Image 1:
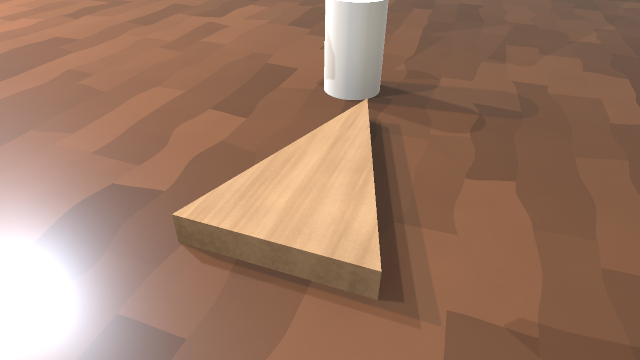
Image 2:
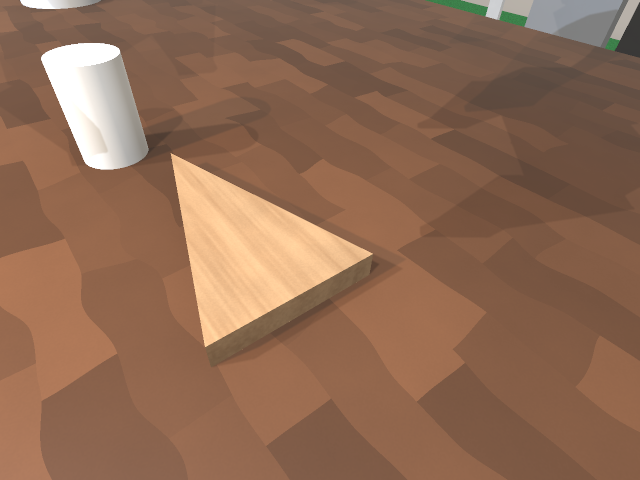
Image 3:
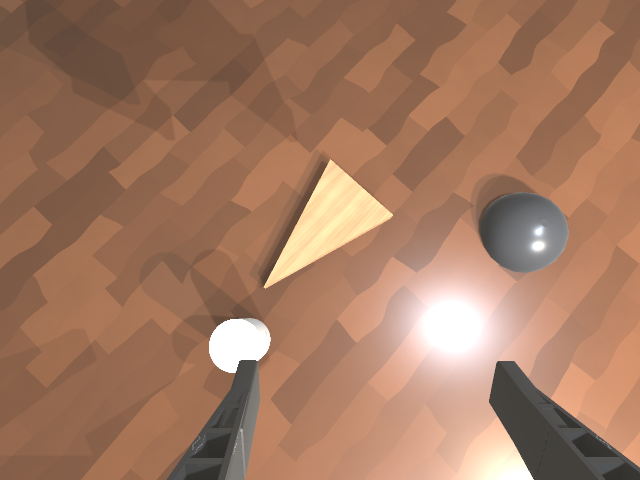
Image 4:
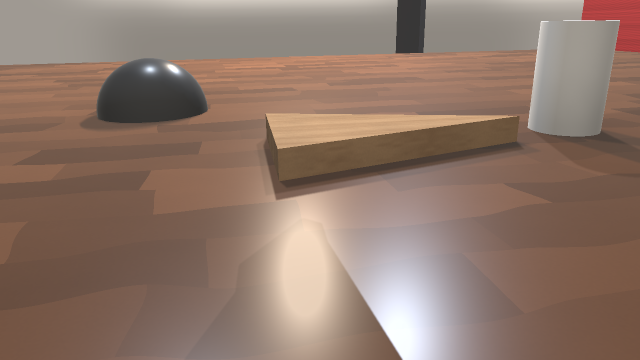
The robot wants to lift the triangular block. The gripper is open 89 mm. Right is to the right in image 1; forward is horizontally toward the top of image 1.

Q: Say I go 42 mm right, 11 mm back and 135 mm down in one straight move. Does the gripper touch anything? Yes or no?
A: Yes
